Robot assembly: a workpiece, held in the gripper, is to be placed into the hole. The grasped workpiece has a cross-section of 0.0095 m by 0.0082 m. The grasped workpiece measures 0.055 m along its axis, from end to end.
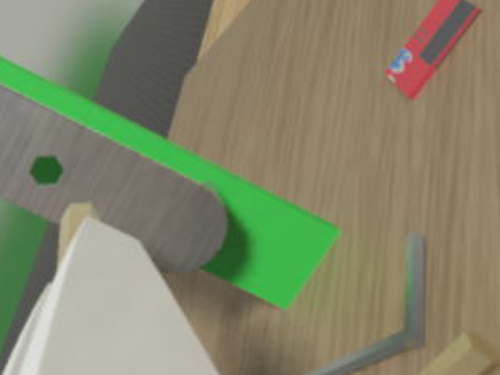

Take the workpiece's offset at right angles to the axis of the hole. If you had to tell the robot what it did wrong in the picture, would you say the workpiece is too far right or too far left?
I'd say it's too far right.
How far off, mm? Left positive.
-9 mm
